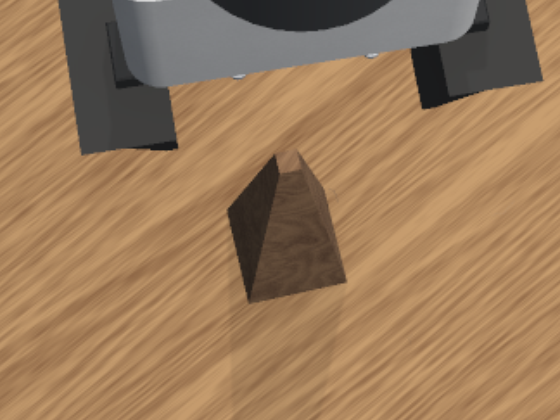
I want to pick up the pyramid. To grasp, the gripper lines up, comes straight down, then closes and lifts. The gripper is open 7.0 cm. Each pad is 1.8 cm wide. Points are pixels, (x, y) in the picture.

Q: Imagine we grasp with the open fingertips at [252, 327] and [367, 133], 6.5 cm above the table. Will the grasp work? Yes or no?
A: No
